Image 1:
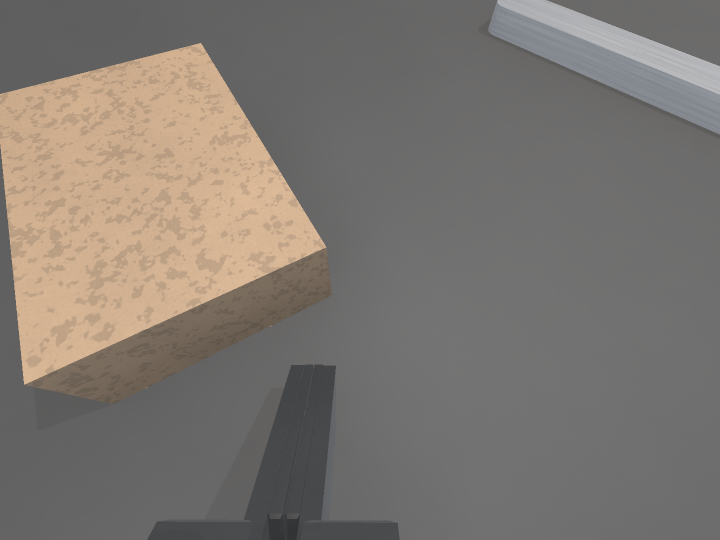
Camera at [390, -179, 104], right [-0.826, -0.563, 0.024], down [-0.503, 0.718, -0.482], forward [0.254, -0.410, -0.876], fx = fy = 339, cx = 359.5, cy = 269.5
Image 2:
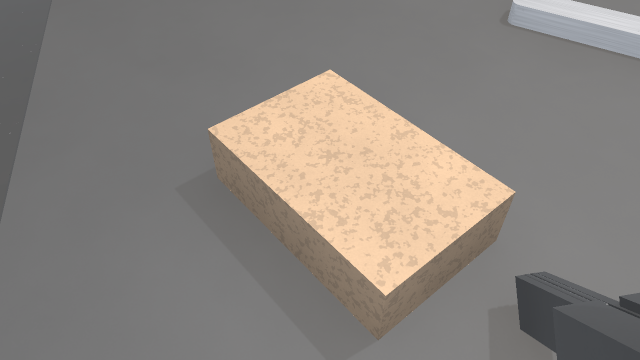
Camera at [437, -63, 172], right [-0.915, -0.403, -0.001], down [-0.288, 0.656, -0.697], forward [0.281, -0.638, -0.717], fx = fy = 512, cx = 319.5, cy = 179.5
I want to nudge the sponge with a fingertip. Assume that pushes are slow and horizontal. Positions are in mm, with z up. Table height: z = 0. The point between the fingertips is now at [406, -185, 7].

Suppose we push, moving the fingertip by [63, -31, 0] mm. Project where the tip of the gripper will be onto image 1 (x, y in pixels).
[226, 213]

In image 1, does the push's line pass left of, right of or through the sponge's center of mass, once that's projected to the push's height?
Right of it

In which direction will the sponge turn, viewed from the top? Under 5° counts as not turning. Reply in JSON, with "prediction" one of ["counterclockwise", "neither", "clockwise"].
{"prediction": "counterclockwise"}
